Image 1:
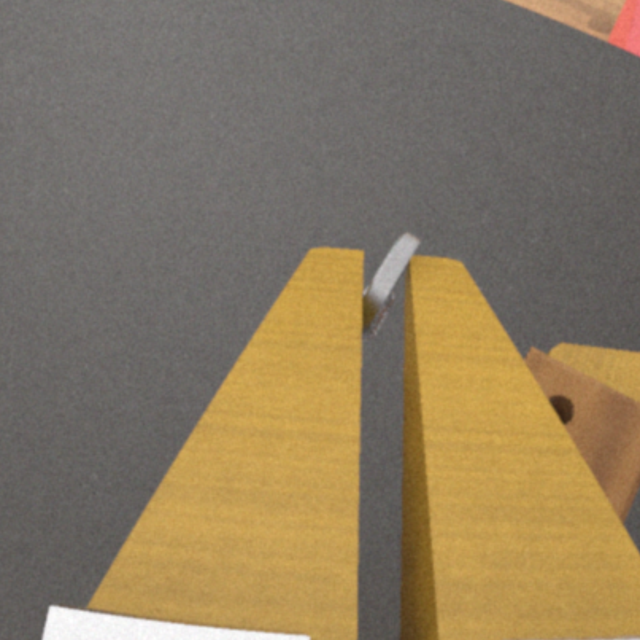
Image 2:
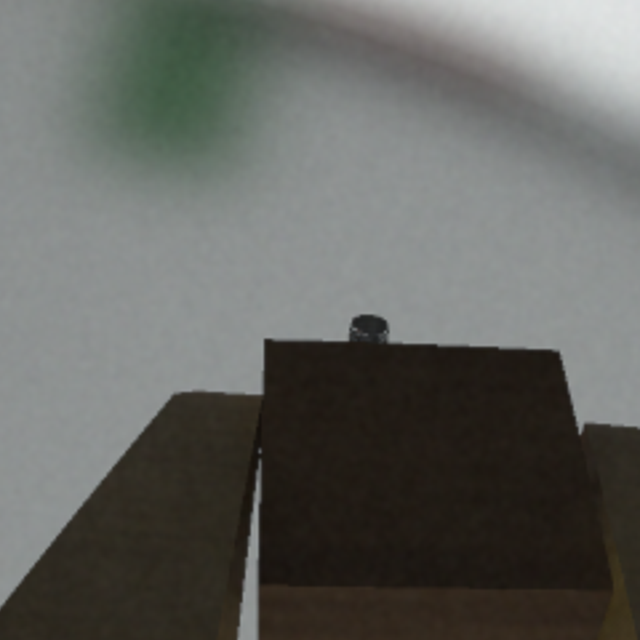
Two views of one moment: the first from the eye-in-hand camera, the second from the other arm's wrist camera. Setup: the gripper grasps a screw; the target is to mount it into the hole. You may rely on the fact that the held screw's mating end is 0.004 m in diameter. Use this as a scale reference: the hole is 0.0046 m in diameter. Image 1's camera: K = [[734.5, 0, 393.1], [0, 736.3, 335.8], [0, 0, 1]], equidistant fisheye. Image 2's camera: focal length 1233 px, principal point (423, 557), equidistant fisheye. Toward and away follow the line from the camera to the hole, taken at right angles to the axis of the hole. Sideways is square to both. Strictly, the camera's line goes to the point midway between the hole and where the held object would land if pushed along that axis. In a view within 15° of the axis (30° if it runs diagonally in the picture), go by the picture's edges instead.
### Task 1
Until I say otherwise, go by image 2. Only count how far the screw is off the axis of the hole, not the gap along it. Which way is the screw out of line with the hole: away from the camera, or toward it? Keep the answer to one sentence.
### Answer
It is out of line away from the camera.
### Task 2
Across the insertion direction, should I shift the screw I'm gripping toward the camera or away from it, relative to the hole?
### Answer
I should shift it toward the camera.
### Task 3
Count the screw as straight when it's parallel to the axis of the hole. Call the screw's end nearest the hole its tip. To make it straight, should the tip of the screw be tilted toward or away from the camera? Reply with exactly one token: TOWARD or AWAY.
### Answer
TOWARD
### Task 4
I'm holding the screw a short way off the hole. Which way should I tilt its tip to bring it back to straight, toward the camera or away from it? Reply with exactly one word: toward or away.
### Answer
toward
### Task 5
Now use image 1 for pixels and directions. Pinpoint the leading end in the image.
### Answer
(364, 327)
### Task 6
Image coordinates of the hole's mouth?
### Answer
(559, 410)
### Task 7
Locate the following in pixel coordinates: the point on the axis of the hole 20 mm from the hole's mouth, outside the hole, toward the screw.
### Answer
(600, 369)
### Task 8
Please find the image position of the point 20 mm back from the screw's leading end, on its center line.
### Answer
(387, 278)
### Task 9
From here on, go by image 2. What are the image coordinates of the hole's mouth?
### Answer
(353, 560)
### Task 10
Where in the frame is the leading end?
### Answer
(369, 323)
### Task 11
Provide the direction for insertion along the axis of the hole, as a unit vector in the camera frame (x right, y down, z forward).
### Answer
[0.11, -0.66, -0.75]
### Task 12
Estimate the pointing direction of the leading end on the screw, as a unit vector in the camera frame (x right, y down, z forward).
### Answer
[0.12, -0.76, -0.64]
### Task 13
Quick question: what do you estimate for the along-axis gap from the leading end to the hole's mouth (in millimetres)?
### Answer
0.4 mm
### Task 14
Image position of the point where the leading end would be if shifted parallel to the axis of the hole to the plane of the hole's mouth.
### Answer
(370, 320)
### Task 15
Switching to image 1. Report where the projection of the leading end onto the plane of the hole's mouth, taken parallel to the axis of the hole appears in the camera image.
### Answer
(364, 328)
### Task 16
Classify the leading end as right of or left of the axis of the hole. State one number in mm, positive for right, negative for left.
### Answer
-31.2
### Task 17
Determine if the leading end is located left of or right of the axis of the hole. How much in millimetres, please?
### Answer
left, 31.2 mm
